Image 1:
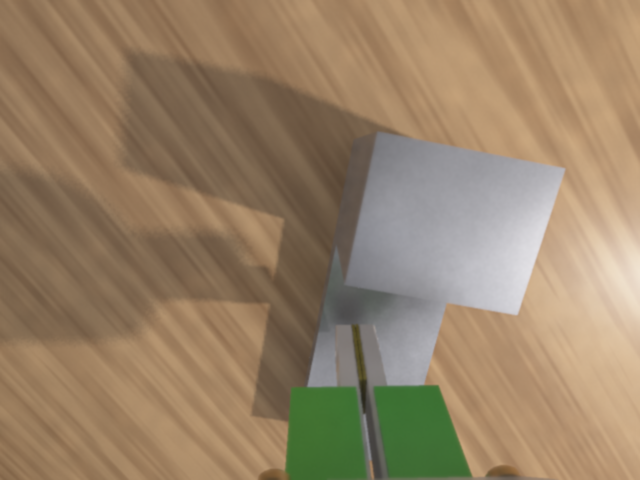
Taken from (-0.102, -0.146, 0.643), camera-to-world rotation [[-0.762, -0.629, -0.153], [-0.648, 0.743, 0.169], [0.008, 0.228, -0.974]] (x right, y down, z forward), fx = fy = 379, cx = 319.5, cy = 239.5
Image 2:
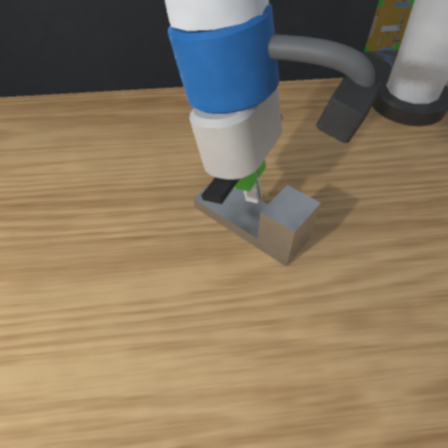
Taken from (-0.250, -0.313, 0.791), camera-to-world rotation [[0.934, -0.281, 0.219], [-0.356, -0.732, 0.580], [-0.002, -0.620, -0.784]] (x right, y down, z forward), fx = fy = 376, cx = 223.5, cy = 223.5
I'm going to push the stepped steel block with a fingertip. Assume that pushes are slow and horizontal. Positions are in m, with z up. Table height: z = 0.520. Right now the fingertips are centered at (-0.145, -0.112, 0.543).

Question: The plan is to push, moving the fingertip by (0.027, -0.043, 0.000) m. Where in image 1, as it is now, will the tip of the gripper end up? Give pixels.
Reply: (387, 162)

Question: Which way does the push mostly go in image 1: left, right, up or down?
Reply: up

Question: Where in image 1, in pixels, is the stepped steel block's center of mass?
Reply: (396, 273)

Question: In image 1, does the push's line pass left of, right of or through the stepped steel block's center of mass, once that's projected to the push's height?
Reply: Left of it

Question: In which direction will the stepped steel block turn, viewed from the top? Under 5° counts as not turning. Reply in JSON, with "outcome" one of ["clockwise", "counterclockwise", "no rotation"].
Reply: {"outcome": "clockwise"}

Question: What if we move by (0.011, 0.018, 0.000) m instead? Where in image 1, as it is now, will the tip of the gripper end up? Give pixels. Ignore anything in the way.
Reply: (285, 362)

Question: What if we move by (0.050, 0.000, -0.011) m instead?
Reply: (225, 223)

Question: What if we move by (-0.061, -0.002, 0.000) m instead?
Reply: (503, 451)
